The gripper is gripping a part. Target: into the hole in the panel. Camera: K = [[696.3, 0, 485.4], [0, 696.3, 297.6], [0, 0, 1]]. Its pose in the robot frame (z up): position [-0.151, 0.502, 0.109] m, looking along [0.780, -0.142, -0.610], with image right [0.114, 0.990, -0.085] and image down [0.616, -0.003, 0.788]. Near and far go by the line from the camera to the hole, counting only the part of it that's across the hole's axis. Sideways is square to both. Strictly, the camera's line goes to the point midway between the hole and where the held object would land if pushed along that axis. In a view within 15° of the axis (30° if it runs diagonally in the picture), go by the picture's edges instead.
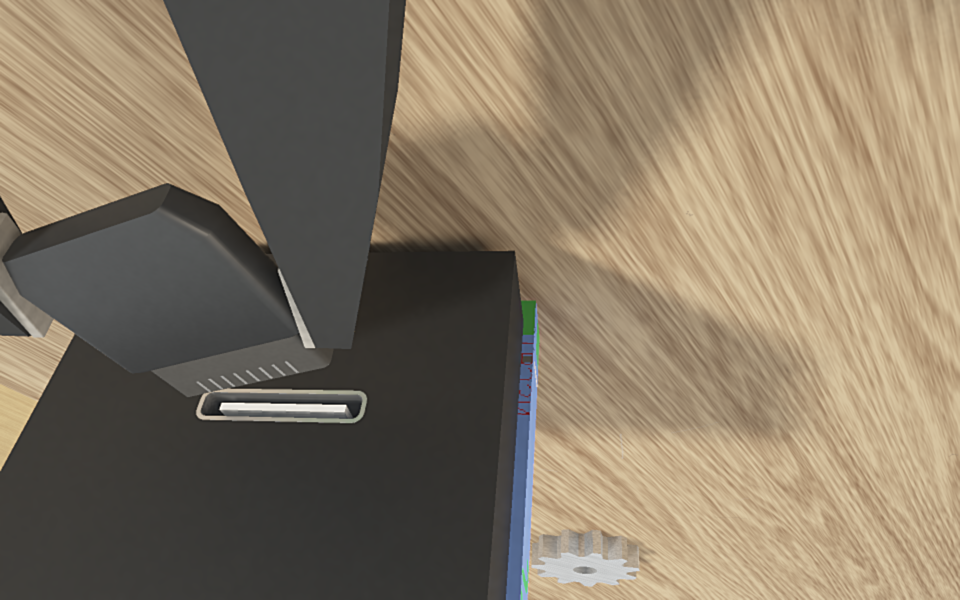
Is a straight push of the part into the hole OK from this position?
No. Swing the part's back end 11.5° right and 11.8° closer to the camera, pivoting on its leading end. Twist it 2.8° clockwise, as seen from its back end. Then slide it straight in.
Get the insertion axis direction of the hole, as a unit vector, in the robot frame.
[1.00, 0.00, 0.00]
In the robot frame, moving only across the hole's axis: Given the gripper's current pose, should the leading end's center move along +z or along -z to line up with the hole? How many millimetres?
0.1 mm +z
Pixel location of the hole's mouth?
(280, 405)
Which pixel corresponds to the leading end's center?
(258, 372)
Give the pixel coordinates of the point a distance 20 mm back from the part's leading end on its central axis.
(181, 306)
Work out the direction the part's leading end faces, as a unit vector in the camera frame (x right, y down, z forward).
[0.39, 0.60, 0.70]
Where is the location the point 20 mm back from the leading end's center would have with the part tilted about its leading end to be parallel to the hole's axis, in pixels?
(211, 304)
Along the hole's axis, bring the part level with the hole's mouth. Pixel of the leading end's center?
(280, 404)
